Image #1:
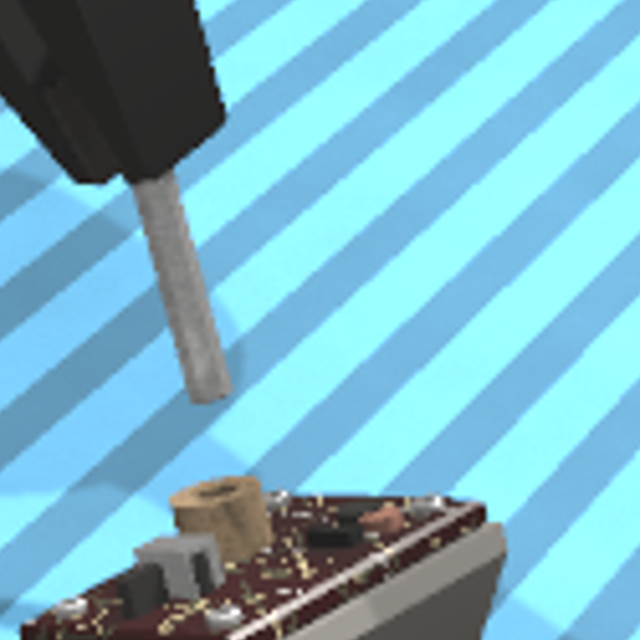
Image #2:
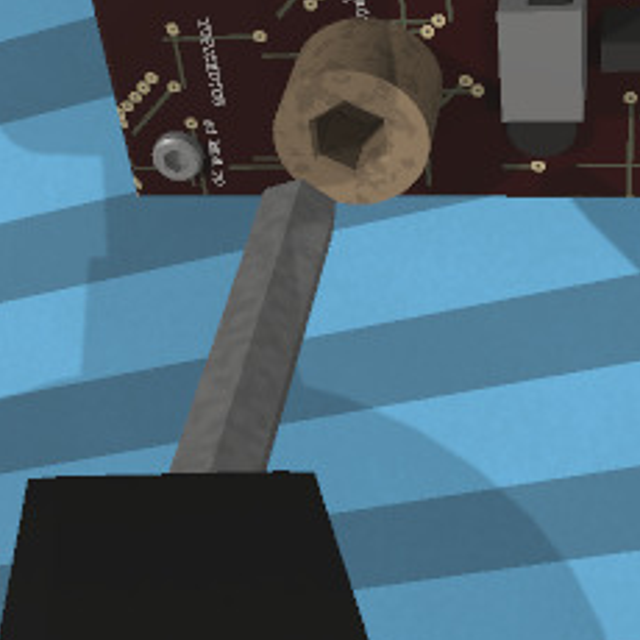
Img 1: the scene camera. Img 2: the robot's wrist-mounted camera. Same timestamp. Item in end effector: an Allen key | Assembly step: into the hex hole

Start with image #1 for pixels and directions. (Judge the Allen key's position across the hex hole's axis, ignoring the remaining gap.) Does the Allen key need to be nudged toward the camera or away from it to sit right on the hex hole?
Away from it

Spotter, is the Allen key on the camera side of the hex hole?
Yes

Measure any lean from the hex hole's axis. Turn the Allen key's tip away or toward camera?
away

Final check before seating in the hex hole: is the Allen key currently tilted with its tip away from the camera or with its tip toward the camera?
It is tilted with its tip 2° toward the camera.

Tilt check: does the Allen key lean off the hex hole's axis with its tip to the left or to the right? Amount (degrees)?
Right, 2°

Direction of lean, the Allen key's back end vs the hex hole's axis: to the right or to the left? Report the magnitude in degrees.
Left, 2°

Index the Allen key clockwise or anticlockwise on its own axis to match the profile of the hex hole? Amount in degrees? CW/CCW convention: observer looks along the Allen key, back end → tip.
Anticlockwise, 12°

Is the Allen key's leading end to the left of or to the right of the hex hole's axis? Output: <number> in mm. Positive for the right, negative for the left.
2.7

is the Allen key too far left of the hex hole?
no
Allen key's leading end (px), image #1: [212, 398]
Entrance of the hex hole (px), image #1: [214, 491]
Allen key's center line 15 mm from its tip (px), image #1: [184, 296]
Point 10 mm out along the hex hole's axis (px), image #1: [198, 423]
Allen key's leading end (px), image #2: [300, 208]
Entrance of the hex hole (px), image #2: [350, 139]
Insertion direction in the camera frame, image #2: [0.24, -0.66, 0.71]
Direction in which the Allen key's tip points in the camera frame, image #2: [0.24, -0.69, 0.68]
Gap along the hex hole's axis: 13.2 mm
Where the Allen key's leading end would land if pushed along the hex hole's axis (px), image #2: [331, 113]
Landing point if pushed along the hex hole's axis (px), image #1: [233, 488]
